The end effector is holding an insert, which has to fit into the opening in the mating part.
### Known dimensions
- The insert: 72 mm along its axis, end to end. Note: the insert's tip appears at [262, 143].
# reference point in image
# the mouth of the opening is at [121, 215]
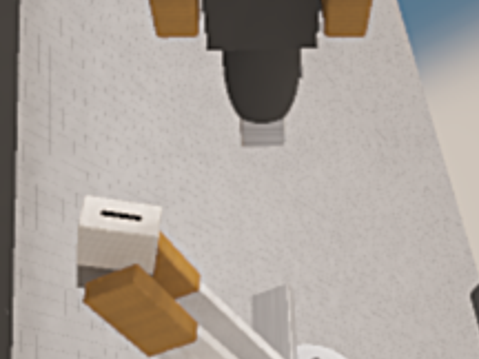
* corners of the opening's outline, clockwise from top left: [101, 209], [142, 215], [141, 221], [100, 215]
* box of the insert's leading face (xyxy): [242, 140, 282, 147]
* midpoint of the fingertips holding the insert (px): [261, 1]
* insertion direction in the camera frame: [-0.23, 0.66, 0.71]
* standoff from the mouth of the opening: 28.7 mm
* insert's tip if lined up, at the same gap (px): [129, 122]
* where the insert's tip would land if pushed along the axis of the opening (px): [238, 231]
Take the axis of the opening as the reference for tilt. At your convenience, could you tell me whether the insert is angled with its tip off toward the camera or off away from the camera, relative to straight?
Away
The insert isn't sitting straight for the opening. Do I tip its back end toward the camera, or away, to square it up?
Away
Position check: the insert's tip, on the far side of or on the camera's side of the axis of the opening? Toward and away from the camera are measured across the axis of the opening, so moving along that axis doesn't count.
far side
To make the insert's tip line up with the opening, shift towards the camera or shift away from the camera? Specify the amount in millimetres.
towards, 2.3 mm
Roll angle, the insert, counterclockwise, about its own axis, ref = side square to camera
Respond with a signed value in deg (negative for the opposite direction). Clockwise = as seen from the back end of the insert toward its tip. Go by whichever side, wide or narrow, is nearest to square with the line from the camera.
+1
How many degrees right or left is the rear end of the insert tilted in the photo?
11° left.
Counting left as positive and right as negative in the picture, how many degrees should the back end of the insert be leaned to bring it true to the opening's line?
-11°
